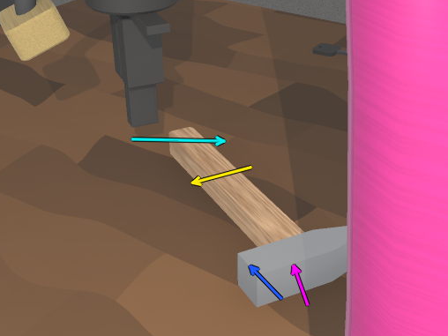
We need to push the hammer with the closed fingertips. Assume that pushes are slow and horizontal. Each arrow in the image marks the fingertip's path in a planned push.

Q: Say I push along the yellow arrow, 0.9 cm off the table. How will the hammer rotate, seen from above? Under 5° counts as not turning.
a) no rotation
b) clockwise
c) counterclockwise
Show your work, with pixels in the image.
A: The push goes from (250, 167) to (192, 182).
In the image, it goes mostly left.
The center of mass is at (292, 252). Projected to the push's height, it's at (291, 256).
The push's line passes above the center of mass.
Pushing left, above the center of mass, turns it counterclockwise.
Answer: c
